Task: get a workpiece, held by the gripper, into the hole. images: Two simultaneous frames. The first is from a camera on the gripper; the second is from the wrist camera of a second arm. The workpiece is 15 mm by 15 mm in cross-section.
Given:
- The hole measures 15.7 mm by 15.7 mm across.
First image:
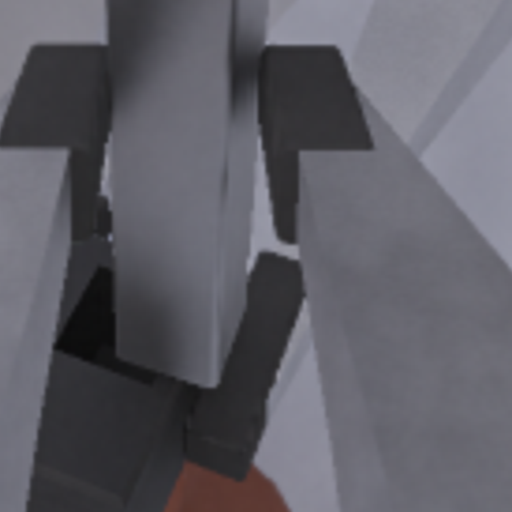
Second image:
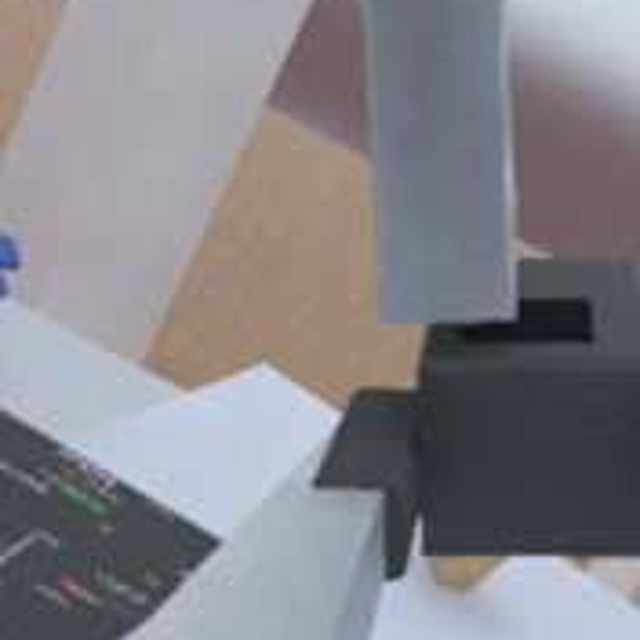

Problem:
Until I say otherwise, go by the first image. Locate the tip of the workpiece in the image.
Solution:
[181, 328]
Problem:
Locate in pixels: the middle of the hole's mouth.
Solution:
[124, 323]
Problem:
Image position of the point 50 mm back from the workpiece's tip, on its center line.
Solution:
[187, 92]
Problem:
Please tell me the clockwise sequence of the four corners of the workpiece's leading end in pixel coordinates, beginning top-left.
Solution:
[151, 271], [247, 301], [215, 390], [113, 357]
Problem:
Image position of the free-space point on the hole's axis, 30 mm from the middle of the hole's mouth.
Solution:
[118, 186]
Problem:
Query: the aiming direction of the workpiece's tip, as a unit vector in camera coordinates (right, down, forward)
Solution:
[-0.01, 0.75, 0.66]
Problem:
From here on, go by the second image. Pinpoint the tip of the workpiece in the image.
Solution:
[449, 302]
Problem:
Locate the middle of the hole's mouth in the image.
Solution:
[525, 319]
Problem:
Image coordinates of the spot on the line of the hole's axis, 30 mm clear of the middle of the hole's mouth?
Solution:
[525, 59]
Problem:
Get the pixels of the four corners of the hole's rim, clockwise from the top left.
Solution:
[461, 297], [591, 298], [596, 343], [453, 342]
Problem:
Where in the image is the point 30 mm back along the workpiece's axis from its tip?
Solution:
[438, 37]
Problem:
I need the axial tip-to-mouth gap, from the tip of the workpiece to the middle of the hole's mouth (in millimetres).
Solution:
2.3 mm
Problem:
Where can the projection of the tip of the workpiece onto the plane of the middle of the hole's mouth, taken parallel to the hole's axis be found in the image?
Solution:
[449, 321]
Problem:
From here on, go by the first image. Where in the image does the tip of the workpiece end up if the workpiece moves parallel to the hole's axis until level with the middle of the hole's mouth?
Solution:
[181, 338]
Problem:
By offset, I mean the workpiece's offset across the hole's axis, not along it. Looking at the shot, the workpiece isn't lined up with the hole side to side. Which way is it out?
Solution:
Right
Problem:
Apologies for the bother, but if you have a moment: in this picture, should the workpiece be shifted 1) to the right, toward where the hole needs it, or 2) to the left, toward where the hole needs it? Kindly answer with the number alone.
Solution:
2
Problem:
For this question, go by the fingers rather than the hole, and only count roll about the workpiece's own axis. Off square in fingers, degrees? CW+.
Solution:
+19°
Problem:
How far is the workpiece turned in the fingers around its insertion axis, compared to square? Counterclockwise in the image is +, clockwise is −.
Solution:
-19°
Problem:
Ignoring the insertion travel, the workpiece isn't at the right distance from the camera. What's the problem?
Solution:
It's too close to the camera.
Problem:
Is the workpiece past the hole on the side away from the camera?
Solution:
No
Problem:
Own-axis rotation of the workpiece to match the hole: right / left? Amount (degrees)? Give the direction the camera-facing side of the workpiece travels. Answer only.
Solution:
Left, 3 degrees
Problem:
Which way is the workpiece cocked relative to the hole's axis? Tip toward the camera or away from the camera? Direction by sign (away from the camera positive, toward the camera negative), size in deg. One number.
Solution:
2
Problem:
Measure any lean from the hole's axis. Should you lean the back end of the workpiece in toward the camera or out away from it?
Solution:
away
